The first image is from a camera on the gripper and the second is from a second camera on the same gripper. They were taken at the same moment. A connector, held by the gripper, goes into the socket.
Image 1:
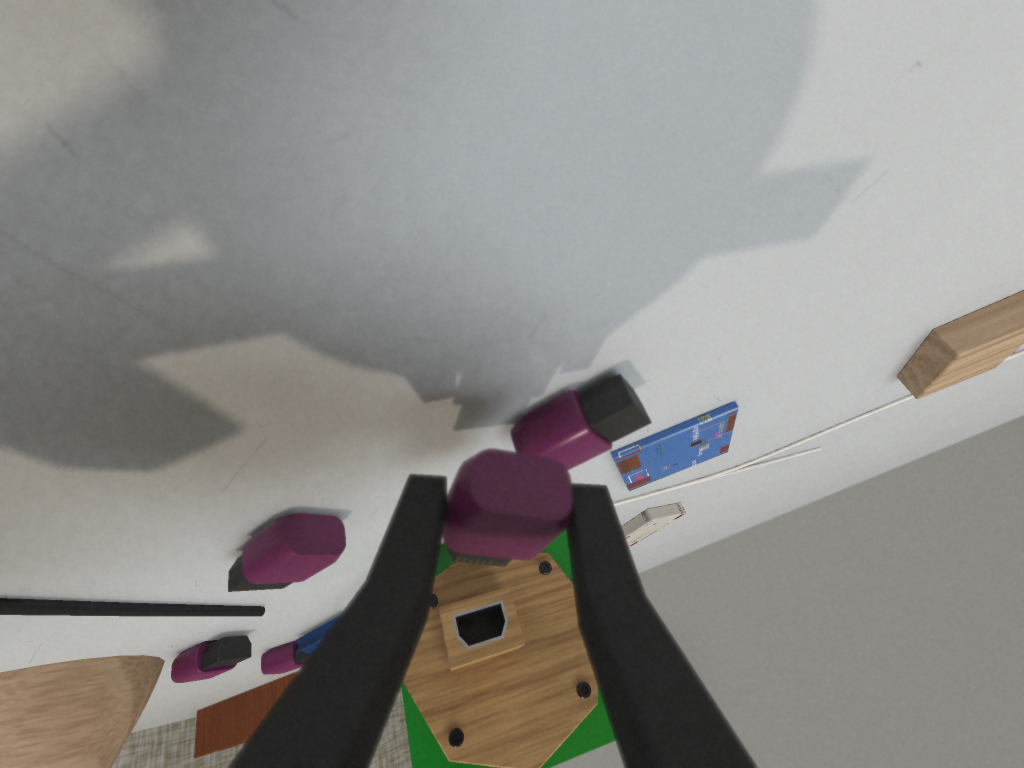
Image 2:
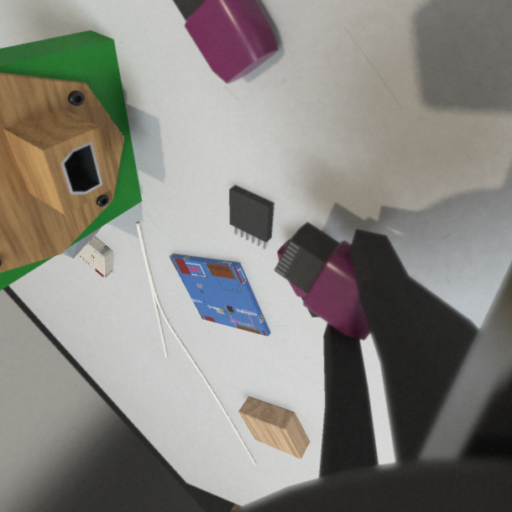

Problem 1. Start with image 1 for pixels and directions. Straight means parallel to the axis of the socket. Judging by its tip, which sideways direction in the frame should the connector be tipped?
Right
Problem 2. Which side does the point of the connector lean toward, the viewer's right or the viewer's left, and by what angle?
The viewer's left, 9°
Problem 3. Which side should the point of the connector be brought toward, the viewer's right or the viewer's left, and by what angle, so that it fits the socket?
The viewer's right, 9°
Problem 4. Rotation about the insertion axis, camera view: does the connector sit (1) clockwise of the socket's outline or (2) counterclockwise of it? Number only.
1
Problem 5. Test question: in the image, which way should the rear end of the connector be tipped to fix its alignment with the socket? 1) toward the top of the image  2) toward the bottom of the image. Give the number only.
2
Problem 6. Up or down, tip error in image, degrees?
Down 3°
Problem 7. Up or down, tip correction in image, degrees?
Up 3°
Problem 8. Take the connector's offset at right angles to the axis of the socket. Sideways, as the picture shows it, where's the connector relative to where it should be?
Too far left
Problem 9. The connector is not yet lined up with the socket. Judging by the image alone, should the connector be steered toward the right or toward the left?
Toward the right
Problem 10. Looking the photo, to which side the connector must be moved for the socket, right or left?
Right
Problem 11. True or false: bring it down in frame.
True
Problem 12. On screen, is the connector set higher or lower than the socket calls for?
higher
